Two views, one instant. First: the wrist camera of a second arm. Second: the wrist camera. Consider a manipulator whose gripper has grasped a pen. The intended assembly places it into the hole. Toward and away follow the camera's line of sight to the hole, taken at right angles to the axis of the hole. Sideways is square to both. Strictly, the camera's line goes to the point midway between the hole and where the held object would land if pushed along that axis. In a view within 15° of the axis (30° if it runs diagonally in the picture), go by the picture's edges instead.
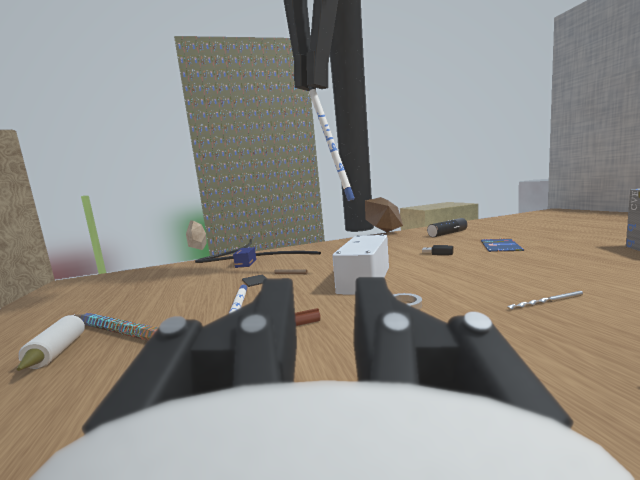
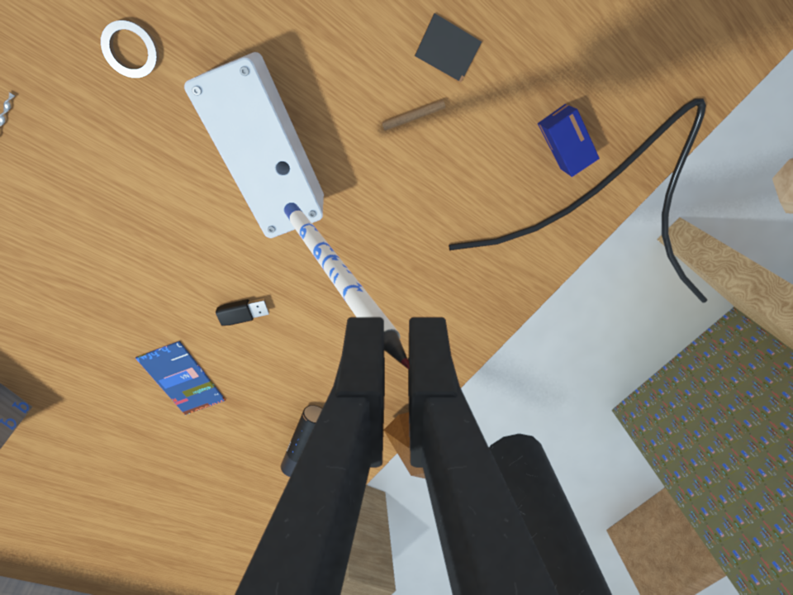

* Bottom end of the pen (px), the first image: x=351, y=200
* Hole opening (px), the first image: x=355, y=241
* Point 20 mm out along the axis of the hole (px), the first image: x=354, y=222
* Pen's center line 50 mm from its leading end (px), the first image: x=335, y=154
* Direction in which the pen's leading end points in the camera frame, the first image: [0.34, 0.94, 0.00]
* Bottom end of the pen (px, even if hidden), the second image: x=290, y=209
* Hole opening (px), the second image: x=282, y=168
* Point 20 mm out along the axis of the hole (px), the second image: x=279, y=179
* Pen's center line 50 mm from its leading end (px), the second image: x=319, y=247
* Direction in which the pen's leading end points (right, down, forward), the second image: [-0.41, -0.47, 0.78]
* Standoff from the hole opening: 42.6 mm
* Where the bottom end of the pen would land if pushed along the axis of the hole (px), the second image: x=296, y=182
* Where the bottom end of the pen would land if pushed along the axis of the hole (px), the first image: x=354, y=240
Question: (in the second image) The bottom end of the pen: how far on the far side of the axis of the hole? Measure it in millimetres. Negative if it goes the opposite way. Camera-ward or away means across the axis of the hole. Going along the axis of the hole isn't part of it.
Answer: 5.3
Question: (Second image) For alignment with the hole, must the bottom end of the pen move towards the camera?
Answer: Yes
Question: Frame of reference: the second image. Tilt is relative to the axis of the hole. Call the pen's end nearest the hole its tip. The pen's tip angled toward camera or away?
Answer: away
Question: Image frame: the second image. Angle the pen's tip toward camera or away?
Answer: toward
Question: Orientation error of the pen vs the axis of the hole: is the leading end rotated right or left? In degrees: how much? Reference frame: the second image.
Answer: Left, 16 degrees
